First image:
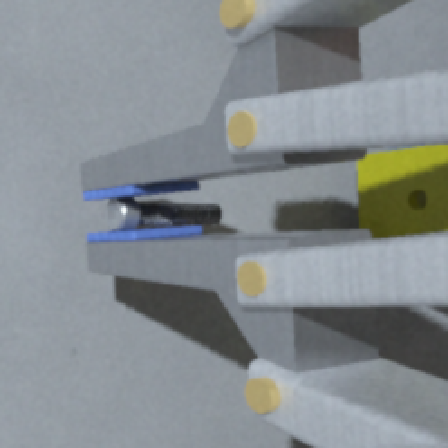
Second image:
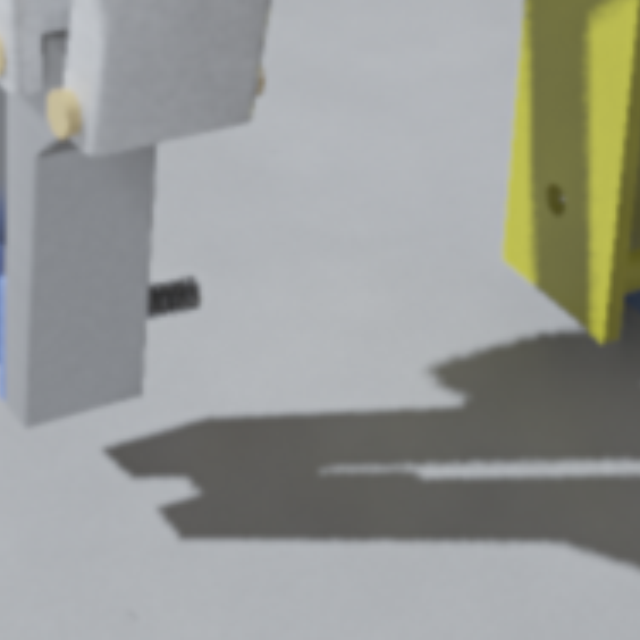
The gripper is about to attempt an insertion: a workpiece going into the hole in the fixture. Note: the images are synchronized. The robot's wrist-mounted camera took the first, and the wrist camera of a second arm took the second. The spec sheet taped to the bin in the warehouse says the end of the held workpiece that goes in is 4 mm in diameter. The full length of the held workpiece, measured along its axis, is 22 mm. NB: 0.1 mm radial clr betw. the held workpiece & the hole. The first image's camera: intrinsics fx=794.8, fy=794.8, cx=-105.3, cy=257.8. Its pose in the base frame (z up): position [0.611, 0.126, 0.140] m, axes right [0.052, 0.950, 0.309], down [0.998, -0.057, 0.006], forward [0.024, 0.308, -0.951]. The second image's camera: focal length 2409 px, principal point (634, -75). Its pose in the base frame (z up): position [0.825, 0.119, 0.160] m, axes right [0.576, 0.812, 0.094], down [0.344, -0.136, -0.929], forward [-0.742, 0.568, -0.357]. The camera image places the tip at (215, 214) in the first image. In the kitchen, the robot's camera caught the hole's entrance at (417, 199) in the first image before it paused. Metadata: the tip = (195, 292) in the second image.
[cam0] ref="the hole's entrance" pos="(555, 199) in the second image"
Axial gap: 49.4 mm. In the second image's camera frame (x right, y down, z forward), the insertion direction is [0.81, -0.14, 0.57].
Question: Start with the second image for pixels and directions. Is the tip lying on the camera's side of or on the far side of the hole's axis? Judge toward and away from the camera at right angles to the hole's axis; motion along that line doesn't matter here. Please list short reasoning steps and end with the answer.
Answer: The second image: tip at (195, 292), hole at (555, 199)
The first image: tip at (215, 214), hole at (417, 199)
Let g be the gap along the axis, d the offset away from the second image's camera, and s the offset downward in the second image
s ≈ 0.6 mm
In the second image it looks 41.7 mm out along the axis: 0.85 g + 0.52 d = 41.7
In the first image it looks 1.0 mm across the axis (down is positive): -0.83 d + 0.56 s = 1.0
Solving: g = 49.5 mm, d = -0.8 mm
Final answer: Camera's side

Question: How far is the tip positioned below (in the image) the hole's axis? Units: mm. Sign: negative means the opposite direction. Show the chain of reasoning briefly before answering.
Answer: Tip at (195, 292), hole at (555, 199)
Gap along the axis ≈ 49.4 mm
Pushed straight in, it lands at (559, 203)
Its miss has a component of 4.9 px down in the image
Scale that way ≈ 8.09 px/mm
Offset = 4.9 / 8.09 = 0.6 mm
Final answer: 0.6
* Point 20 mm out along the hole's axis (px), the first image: (340, 203)
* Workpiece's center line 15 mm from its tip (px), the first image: (145, 214)
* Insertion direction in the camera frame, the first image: [0.95, -0.06, 0.31]
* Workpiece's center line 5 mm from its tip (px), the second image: (153, 301)
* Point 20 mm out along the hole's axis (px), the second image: (416, 233)
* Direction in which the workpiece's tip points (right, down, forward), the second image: [0.84, -0.12, 0.53]
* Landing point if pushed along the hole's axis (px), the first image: (417, 204)

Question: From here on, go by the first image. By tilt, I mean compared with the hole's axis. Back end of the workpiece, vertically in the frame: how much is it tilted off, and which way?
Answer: 3°, up
